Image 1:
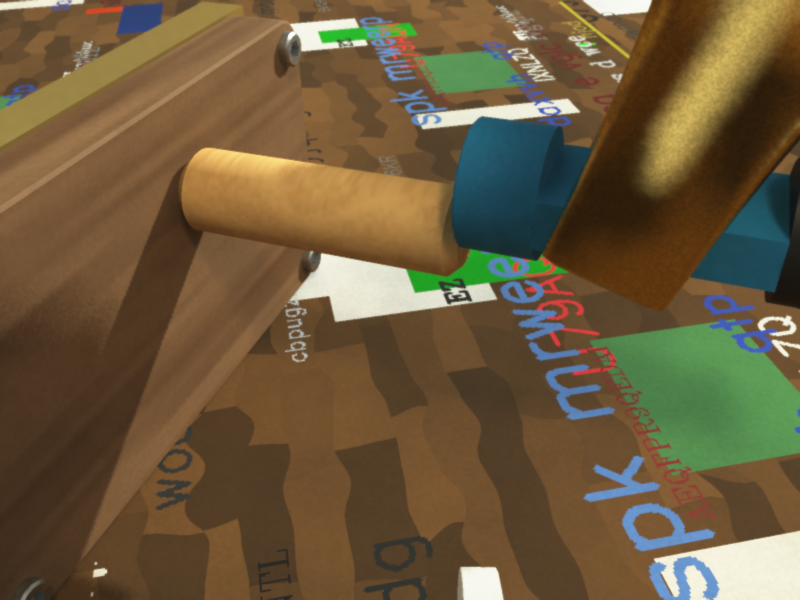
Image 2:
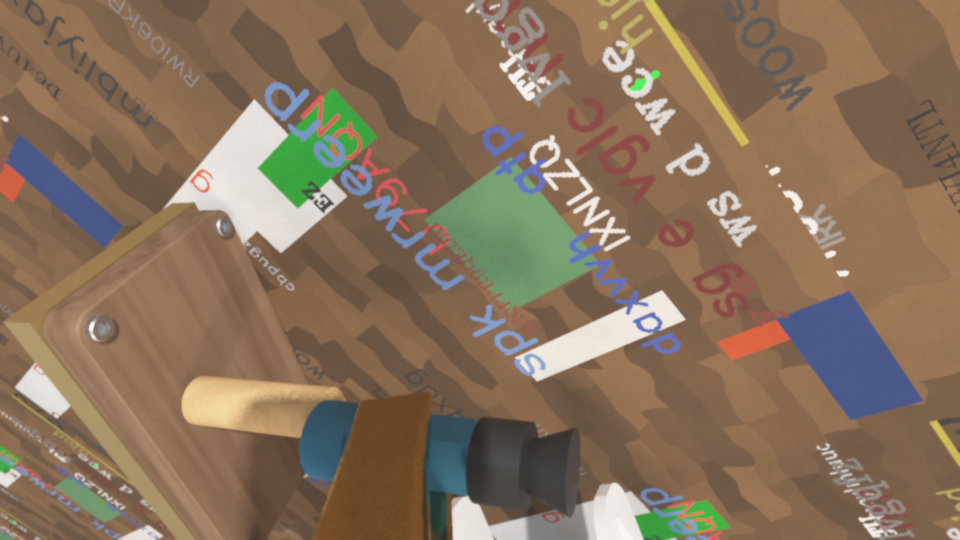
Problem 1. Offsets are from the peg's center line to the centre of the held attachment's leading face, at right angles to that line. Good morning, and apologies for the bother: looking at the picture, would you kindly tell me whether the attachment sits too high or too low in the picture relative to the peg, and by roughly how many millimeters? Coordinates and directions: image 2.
Too low, by 6.5 mm

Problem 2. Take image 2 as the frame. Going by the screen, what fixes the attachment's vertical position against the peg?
Bring it higher

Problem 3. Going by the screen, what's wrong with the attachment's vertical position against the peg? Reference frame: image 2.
It's low

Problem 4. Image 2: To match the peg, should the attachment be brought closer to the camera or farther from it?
Farther

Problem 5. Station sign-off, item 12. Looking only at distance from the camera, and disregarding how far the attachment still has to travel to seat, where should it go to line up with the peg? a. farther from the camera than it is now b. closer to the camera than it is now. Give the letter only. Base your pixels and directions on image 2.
a
